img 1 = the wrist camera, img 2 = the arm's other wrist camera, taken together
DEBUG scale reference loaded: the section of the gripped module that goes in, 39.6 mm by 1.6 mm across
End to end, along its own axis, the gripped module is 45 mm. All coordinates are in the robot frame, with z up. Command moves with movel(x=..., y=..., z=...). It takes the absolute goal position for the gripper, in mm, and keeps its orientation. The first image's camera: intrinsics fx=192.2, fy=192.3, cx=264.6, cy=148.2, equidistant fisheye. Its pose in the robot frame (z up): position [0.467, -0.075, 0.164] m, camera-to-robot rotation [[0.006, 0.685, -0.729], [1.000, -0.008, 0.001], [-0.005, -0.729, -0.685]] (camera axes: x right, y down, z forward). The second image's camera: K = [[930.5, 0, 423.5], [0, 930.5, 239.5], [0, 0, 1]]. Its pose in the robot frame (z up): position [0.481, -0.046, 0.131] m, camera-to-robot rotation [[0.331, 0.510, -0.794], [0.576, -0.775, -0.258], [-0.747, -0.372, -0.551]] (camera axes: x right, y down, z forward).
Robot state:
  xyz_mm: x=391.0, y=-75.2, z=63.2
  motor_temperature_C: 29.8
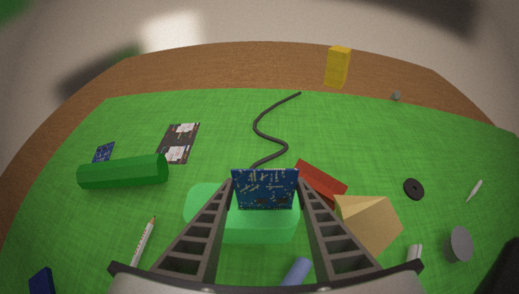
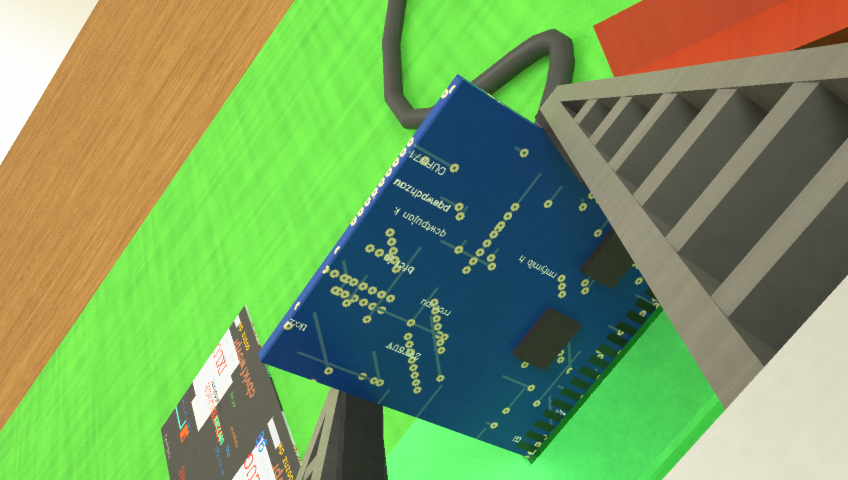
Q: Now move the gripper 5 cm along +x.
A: movel(x=441.0, y=-75.2, z=63.2)

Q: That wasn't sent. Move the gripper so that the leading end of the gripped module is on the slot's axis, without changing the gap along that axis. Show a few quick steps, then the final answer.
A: Now at x=391.0, y=-75.2, z=63.2
Move by x=-0.3, y=0.0, z=0.0
x: 391.0 - 0.3 = 390.7
y: -75.2 + 0.0 = -75.2
z: 63.2 + 0.0 = 63.2
Final answer: movel(x=390.7, y=-75.2, z=63.2)
